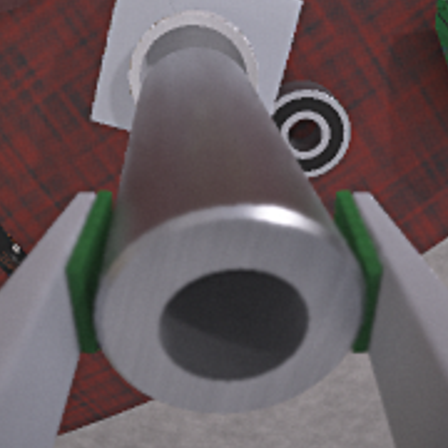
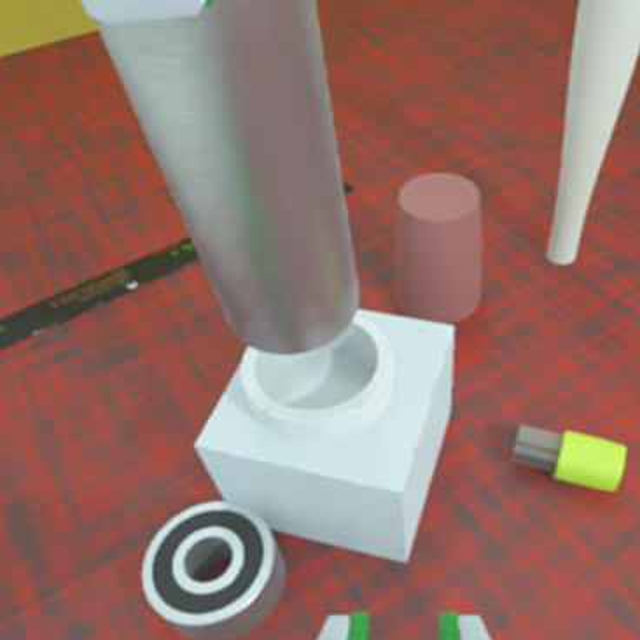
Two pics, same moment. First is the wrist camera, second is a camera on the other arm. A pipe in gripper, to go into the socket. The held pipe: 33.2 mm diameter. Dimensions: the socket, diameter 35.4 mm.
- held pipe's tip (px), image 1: (196, 104)
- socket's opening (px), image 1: (193, 78)
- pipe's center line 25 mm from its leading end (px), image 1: (201, 132)
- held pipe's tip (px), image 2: (293, 301)
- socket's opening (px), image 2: (316, 360)
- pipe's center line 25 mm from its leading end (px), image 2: (270, 222)
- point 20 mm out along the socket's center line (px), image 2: (304, 308)
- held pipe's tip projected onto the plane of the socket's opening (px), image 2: (308, 366)
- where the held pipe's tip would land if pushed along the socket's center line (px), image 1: (200, 84)
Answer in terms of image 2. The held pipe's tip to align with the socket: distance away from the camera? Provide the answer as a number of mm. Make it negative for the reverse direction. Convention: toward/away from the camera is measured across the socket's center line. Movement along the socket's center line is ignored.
2
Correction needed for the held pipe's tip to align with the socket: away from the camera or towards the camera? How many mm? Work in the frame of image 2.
2 mm away
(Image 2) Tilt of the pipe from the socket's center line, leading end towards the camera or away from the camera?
away
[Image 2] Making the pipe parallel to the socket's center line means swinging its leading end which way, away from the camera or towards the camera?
towards
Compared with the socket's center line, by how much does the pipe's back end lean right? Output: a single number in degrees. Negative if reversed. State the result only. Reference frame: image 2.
-1.7
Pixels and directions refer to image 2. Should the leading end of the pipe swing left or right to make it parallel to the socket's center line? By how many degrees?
1.7° left
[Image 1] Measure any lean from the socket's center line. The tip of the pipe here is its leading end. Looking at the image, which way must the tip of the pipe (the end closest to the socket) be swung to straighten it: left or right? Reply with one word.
right
